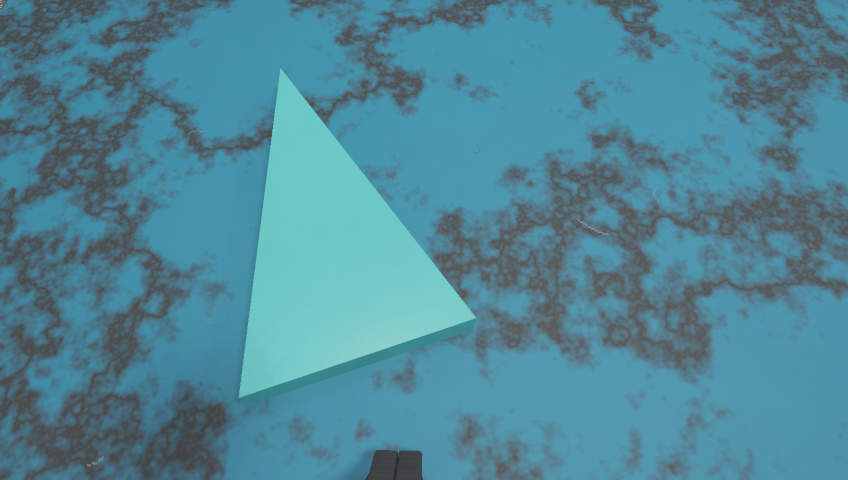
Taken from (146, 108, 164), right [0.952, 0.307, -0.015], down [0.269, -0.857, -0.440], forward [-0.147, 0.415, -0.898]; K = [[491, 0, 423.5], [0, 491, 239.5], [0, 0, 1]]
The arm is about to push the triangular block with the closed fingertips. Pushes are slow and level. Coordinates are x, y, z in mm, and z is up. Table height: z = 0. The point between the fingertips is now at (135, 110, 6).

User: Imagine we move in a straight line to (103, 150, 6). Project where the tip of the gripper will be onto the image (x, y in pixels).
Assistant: (348, 305)

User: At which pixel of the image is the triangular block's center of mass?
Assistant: (332, 248)

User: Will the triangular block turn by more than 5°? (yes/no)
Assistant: no
